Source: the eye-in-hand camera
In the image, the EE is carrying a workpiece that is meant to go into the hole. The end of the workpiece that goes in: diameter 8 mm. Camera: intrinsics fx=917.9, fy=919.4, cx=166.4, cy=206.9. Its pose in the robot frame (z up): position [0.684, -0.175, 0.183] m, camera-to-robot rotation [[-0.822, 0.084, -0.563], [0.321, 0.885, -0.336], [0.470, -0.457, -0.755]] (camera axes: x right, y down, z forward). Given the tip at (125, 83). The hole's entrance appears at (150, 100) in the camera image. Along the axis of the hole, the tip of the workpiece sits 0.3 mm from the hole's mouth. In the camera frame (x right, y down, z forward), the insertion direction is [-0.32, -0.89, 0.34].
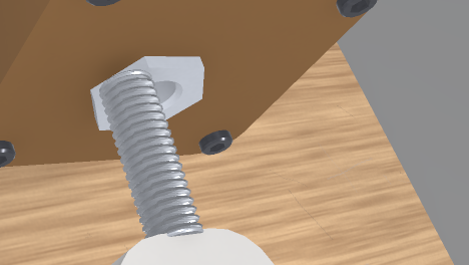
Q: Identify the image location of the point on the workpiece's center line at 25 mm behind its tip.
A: (178, 247)
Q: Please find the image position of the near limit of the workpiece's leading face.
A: (120, 72)
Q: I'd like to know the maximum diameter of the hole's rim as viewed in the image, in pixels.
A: 58 px
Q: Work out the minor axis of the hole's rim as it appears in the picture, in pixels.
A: 26 px
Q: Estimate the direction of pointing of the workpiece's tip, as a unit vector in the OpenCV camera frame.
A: [-0.30, -0.91, 0.29]
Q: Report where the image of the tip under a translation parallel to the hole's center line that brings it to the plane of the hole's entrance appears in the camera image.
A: (124, 81)
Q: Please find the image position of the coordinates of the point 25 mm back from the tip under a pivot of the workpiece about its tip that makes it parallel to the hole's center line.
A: (183, 243)
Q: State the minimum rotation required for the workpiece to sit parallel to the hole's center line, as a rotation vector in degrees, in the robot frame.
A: [3, 0, 0]
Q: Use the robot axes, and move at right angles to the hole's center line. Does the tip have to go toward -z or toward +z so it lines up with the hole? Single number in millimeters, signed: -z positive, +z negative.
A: +5.1
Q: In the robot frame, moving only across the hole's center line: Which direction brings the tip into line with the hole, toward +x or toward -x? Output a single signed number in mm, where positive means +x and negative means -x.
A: -7.2
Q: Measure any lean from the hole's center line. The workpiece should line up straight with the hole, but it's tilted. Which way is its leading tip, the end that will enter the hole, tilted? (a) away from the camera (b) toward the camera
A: b
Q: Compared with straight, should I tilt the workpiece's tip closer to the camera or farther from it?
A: Farther from the camera.
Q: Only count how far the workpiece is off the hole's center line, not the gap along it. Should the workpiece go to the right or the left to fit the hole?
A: It should go to the right.
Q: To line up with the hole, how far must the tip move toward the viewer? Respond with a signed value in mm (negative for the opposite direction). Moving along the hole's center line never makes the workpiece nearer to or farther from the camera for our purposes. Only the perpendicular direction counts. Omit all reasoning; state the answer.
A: -8.4
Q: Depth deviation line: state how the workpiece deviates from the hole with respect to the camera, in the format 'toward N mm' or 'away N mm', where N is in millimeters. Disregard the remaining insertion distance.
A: toward 8.4 mm
